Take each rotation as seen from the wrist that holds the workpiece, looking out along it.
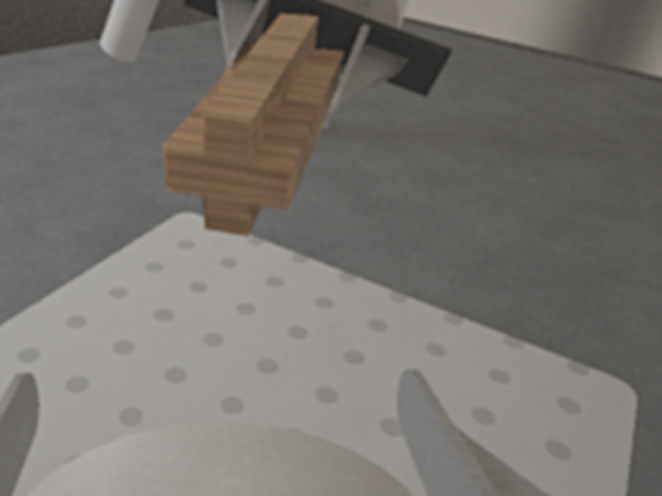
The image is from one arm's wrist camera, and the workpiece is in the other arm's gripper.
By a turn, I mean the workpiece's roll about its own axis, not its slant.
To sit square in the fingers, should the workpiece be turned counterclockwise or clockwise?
counterclockwise

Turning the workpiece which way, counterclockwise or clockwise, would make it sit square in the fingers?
counterclockwise
